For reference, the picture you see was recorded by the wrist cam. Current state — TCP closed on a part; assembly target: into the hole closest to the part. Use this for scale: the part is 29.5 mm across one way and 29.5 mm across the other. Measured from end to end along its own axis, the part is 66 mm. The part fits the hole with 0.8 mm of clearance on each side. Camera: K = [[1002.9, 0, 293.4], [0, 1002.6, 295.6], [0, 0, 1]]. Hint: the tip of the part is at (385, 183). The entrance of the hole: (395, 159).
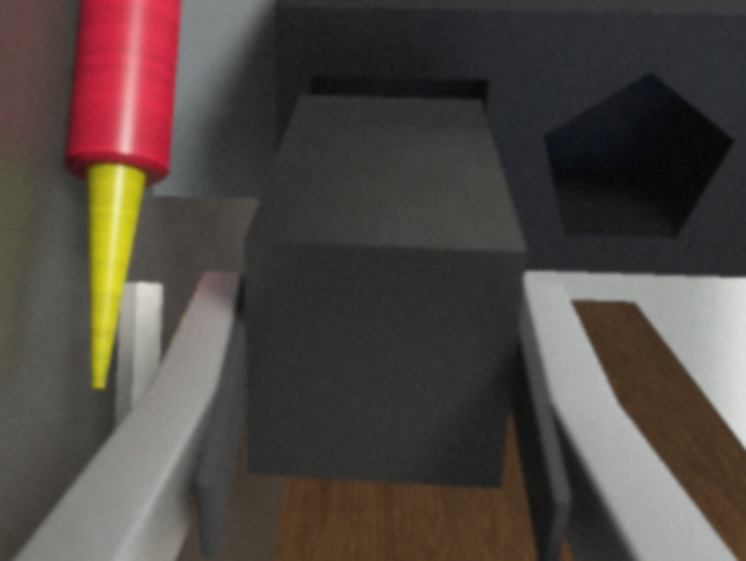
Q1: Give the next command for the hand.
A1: Tilt the part's back end 7° to the far side, pivoting on its tip. Move the part 1.8 mm right and 1.8 mm to the far side. Then push it straight in.
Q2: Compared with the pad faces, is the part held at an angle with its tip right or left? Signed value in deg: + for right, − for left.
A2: +1
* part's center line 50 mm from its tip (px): (380, 307)
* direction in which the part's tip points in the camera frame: [0.10, -0.41, 0.91]
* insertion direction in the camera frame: [0.08, -0.52, 0.85]
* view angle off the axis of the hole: 24°
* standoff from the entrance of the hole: 13.8 mm
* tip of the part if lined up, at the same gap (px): (396, 192)
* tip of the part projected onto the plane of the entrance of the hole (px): (385, 151)
